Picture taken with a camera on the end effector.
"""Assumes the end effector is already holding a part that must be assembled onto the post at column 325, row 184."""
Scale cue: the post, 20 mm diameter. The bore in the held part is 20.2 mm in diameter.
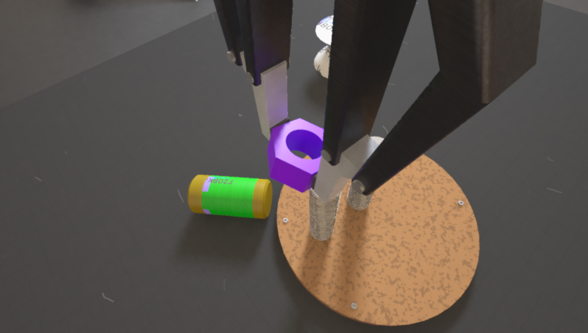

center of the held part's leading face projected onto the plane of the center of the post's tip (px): [298, 179]
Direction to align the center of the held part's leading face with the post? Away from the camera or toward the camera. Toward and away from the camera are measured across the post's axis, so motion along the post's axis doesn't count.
toward
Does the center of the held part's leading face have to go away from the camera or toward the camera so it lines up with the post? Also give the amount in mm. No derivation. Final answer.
toward, 4 mm
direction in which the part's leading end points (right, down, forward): [-0.23, 0.60, 0.77]
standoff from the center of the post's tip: 16 mm
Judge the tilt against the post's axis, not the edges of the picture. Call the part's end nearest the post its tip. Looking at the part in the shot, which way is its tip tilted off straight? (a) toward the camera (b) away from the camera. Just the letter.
a
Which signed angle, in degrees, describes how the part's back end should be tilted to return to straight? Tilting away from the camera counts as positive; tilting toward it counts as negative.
-6°
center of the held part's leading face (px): [297, 164]
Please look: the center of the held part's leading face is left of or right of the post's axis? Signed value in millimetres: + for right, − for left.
-16
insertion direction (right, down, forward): [0.05, 0.55, 0.84]
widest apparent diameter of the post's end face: 31 px
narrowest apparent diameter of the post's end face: 27 px
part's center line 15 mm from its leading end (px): [304, 146]
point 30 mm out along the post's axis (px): [328, 155]
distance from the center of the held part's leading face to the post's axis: 17 mm
